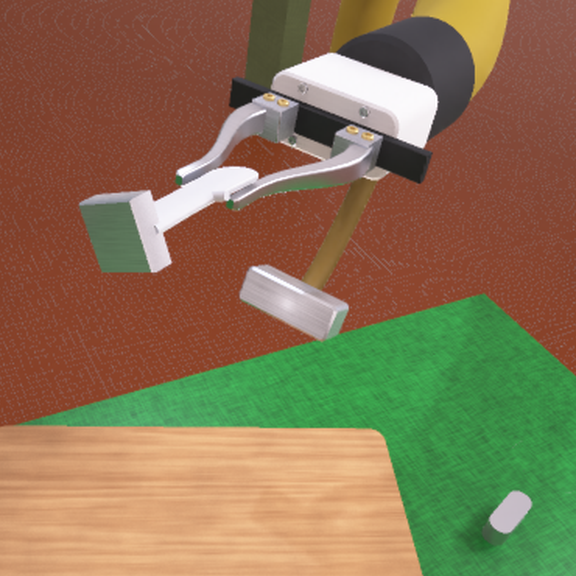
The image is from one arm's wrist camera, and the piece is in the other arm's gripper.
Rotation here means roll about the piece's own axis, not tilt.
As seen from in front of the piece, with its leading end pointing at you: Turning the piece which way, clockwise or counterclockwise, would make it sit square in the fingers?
Clockwise
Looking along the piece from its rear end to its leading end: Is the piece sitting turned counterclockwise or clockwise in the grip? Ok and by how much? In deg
Clockwise, 26 degrees
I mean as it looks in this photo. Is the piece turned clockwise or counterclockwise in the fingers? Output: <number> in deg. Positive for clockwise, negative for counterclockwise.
-26
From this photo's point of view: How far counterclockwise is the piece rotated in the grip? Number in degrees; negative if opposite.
26
